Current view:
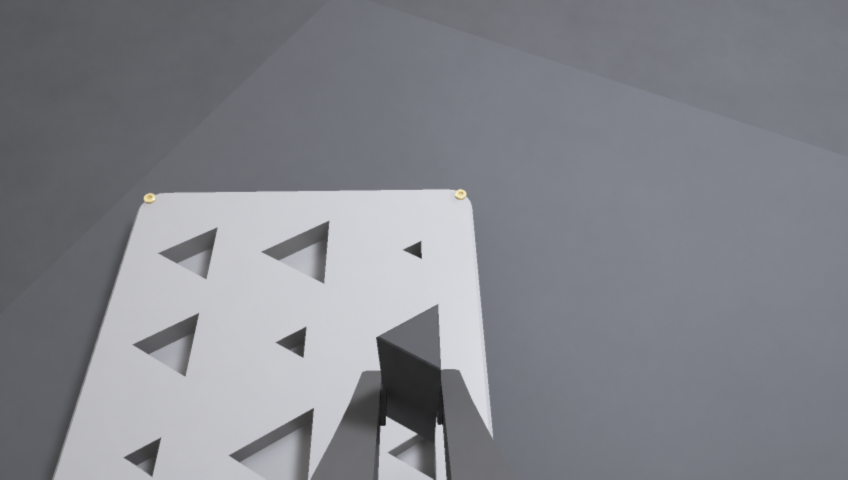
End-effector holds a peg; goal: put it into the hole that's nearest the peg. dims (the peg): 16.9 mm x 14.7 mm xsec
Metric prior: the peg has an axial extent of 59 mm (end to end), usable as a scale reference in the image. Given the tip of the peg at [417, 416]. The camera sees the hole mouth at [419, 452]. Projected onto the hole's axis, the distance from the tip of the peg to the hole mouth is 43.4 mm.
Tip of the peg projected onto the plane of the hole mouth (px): [417, 452]

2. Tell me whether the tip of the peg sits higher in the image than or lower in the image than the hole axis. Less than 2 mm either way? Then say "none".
none

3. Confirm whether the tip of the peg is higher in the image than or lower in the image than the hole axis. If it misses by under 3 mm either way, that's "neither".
neither

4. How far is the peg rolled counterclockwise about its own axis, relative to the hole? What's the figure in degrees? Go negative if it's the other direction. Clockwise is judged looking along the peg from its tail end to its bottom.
0
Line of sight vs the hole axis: 14°
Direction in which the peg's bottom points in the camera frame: [0.00, 0.56, 0.83]

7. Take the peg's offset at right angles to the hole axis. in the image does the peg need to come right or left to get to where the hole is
right
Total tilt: 0°
